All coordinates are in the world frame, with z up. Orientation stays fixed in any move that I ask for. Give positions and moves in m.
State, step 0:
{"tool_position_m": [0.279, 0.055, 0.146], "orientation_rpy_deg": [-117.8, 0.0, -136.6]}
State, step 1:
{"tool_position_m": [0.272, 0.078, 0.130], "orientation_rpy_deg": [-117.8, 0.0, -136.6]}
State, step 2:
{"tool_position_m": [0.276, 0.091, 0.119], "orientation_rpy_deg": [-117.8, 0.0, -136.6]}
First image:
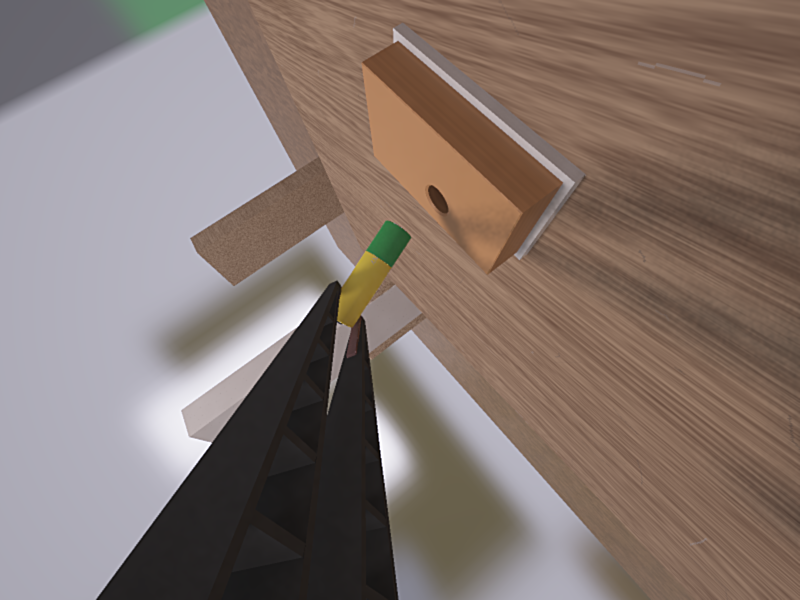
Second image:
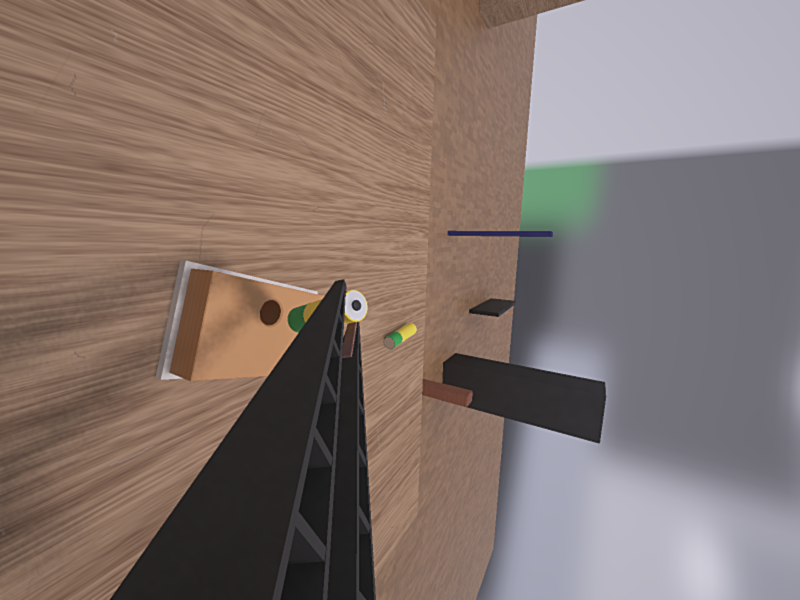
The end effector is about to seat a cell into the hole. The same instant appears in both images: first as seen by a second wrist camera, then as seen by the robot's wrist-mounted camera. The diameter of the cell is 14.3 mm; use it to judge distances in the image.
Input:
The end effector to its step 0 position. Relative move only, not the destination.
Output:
[0.003, -0.036, 0.027]
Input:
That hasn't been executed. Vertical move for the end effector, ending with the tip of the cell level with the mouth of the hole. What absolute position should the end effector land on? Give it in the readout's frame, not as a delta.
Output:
[0.276, 0.091, 0.095]
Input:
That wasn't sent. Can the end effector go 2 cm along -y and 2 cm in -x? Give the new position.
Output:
[0.256, 0.071, 0.119]
